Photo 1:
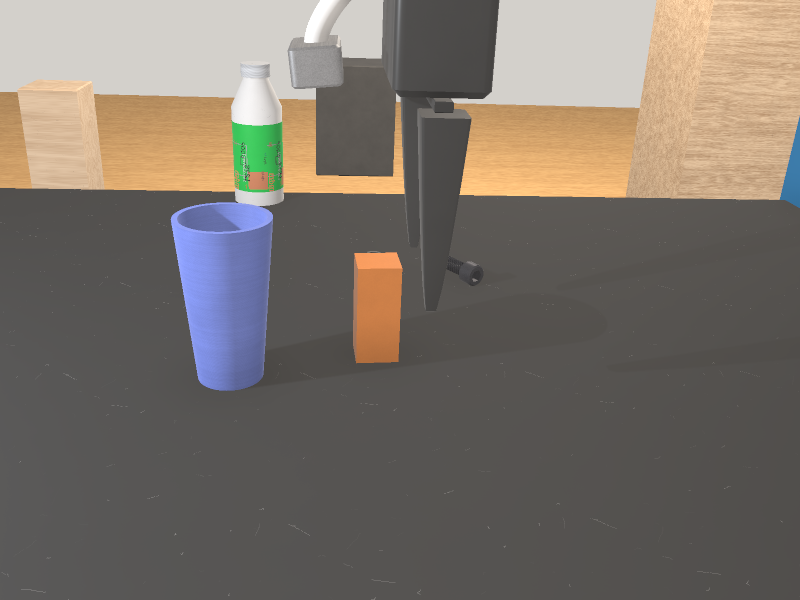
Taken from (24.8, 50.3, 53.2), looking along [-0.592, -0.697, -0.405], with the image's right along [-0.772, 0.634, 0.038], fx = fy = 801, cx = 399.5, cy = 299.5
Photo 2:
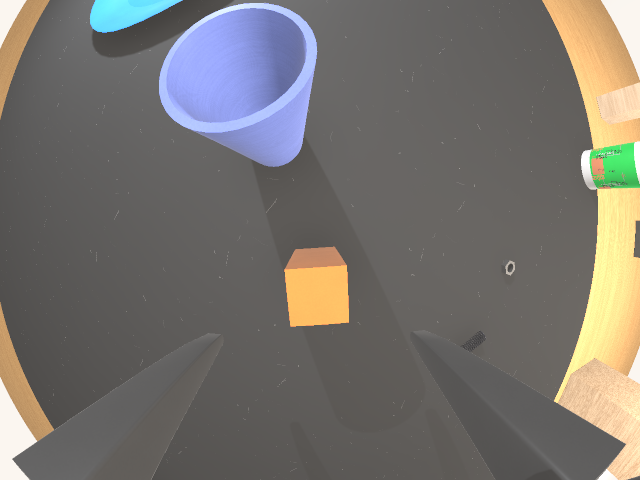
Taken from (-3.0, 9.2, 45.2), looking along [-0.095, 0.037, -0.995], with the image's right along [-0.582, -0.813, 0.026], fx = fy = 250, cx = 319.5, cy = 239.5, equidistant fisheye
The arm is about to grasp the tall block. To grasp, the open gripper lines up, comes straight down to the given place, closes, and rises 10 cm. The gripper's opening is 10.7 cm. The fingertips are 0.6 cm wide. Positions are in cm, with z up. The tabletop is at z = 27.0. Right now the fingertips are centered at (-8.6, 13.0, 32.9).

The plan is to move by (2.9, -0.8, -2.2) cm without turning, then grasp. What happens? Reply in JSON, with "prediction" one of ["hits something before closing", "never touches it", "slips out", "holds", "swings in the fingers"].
{"prediction": "holds"}

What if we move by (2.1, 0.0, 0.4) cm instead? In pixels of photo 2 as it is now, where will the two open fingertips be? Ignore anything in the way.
(196, 311) and (394, 311)

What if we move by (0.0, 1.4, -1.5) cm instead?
(216, 336) and (382, 337)

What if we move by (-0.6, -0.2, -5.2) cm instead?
(252, 311) and (392, 308)

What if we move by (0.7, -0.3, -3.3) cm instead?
(235, 306) and (392, 304)
